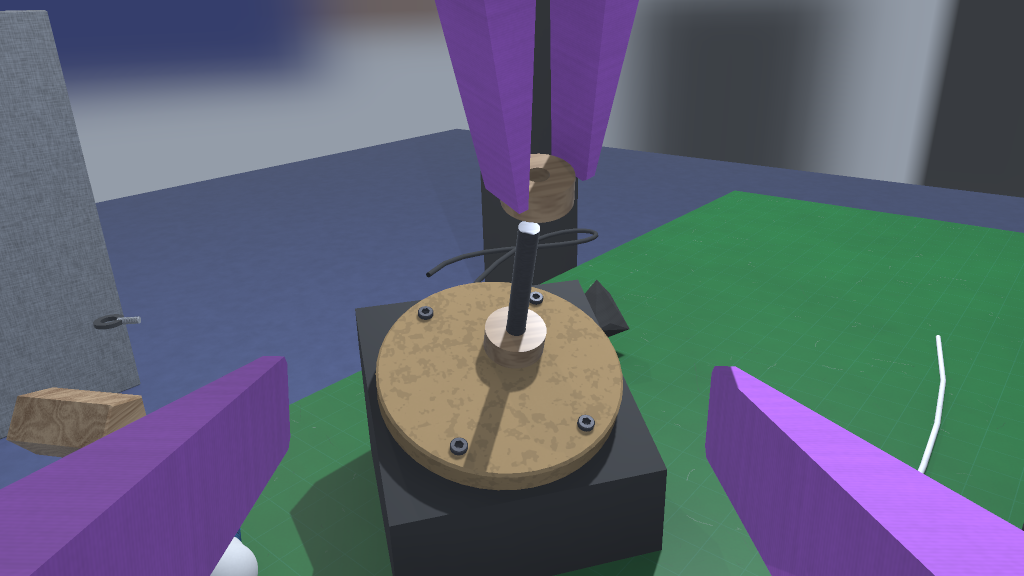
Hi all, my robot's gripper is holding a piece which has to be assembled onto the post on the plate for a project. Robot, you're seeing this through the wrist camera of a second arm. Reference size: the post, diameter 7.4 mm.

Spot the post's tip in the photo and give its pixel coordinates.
(529, 227)

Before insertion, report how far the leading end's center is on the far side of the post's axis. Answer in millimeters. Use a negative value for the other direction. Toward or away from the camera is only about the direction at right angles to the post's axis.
0.0

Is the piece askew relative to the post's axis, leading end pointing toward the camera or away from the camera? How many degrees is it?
0 deg

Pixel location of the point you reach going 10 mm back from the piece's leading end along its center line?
(537, 174)

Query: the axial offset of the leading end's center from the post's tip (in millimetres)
11.7 mm

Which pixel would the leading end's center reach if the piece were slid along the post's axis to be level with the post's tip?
(533, 228)

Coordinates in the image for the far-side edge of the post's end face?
(530, 220)

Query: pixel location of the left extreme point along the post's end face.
(518, 226)

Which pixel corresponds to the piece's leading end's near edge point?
(534, 223)

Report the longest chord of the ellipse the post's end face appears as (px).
22 px

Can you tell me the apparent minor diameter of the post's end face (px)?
14 px

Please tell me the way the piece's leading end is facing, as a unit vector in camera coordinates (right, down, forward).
[0.02, 0.72, 0.69]

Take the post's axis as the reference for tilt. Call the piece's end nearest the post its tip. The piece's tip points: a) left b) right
b

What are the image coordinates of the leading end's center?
(537, 200)
